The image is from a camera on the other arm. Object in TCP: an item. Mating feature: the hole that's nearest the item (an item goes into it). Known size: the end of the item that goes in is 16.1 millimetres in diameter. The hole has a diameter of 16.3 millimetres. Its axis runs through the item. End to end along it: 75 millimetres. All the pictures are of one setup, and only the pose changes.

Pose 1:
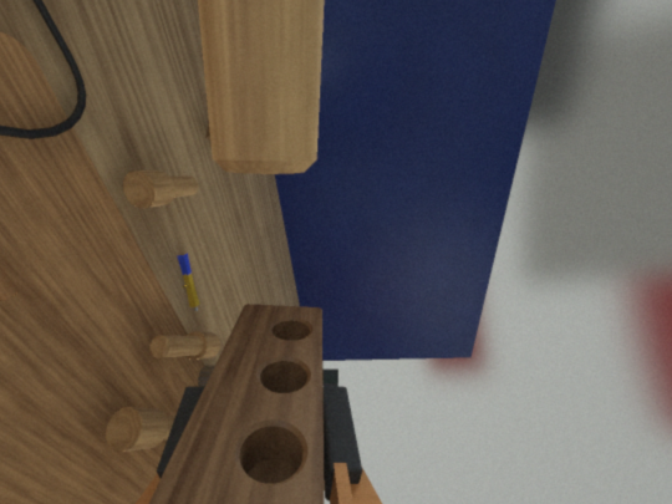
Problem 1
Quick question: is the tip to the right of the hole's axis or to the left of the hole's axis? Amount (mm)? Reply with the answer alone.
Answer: 0.0 mm

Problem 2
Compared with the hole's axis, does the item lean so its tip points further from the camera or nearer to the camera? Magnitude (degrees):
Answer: 0.0°

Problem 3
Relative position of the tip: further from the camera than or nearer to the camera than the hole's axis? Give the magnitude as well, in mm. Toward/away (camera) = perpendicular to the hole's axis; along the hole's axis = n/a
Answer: 0.0 mm

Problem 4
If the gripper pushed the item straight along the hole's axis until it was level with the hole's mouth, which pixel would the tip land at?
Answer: (271,449)

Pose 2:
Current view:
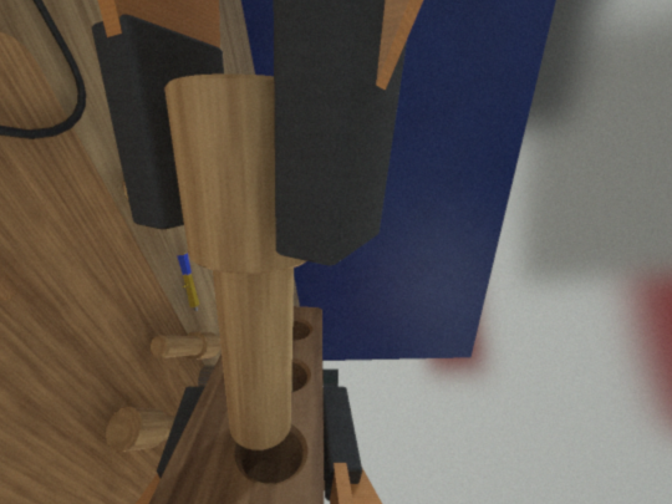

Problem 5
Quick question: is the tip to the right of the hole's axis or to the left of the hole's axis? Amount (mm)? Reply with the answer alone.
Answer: left, 2.6 mm

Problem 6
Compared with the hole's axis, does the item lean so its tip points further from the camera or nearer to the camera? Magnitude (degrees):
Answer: 0.0°

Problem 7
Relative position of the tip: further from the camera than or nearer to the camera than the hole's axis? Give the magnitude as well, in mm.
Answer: further, 5.2 mm

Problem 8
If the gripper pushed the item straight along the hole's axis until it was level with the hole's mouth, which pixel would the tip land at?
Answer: (260,432)

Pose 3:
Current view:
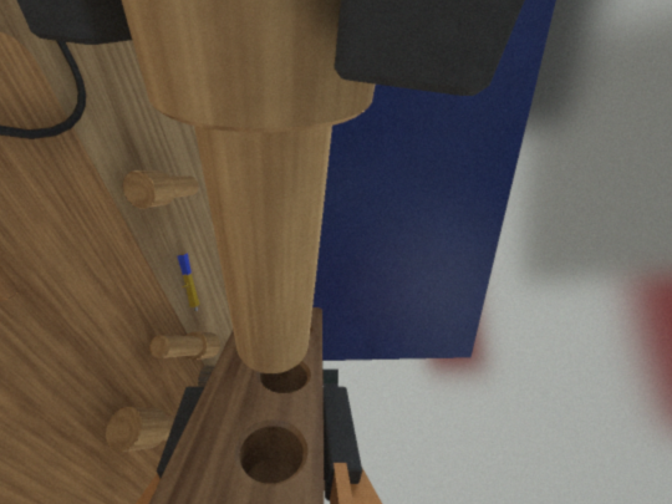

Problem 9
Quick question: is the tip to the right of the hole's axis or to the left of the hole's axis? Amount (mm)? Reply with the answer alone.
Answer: right, 0.8 mm

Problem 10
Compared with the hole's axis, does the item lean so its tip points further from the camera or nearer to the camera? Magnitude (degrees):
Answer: further, 19.8°

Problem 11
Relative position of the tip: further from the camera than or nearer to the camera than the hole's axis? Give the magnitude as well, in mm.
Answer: further, 5.0 mm

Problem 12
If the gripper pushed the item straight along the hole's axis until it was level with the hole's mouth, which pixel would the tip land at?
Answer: (274,432)
